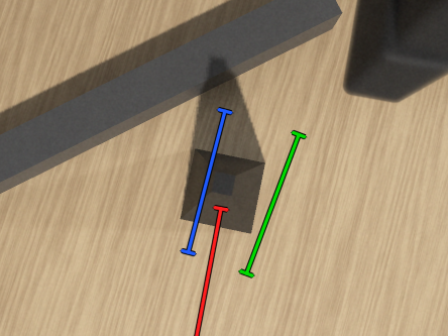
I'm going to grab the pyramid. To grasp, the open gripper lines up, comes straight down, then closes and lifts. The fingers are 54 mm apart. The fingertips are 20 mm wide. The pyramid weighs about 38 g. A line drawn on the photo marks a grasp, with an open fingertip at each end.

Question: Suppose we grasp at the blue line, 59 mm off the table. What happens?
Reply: It's held firmly, and lifts cleanly.
